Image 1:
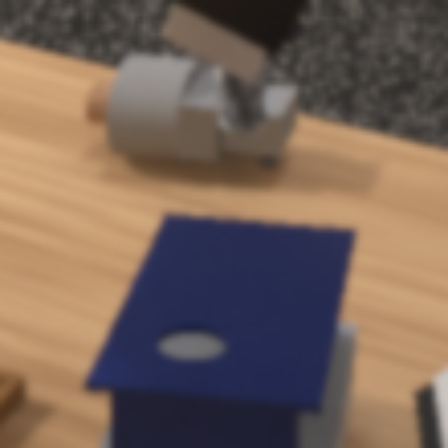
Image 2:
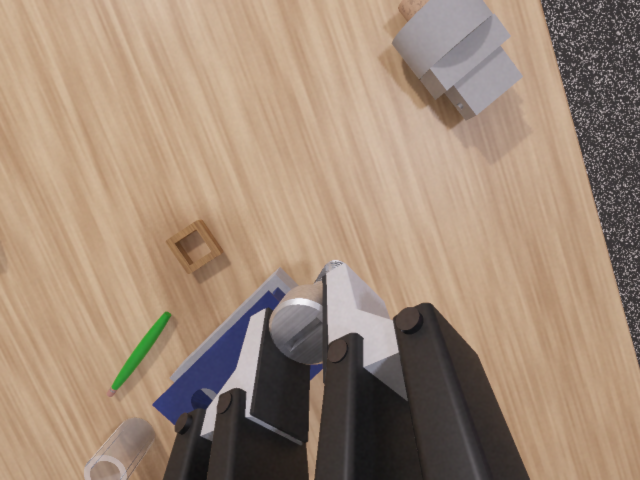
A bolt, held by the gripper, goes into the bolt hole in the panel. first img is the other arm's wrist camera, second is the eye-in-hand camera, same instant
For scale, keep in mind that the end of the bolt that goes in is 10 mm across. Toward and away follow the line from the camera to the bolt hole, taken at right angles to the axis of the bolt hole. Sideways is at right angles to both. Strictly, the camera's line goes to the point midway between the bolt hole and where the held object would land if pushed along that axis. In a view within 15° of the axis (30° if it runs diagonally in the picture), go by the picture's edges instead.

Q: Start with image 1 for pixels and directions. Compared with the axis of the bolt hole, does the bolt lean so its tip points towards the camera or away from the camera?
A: Away
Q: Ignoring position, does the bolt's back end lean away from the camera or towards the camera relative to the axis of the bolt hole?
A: Towards
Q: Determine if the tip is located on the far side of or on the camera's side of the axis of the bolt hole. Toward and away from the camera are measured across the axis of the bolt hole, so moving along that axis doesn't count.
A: Far side
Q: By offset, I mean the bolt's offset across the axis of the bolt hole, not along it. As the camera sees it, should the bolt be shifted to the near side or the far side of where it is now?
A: the near side
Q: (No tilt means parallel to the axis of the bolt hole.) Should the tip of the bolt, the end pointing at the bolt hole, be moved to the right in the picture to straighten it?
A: No
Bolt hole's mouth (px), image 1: (191, 342)
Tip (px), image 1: (243, 119)
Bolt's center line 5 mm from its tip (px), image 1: (242, 99)
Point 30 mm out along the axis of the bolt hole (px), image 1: (194, 170)
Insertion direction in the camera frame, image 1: [-0.03, 0.88, 0.47]
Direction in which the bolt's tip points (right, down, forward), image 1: [0.06, 0.69, 0.72]
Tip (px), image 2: (337, 272)
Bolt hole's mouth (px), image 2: (205, 401)
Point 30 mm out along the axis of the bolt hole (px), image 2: (174, 456)
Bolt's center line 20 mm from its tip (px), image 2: (322, 299)
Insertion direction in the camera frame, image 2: [0.01, -0.13, 0.99]
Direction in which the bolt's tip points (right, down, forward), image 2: [0.26, -0.31, 0.91]
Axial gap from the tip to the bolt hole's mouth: 10.7 mm
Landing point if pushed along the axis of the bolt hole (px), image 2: (336, 266)
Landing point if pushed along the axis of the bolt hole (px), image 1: (242, 168)
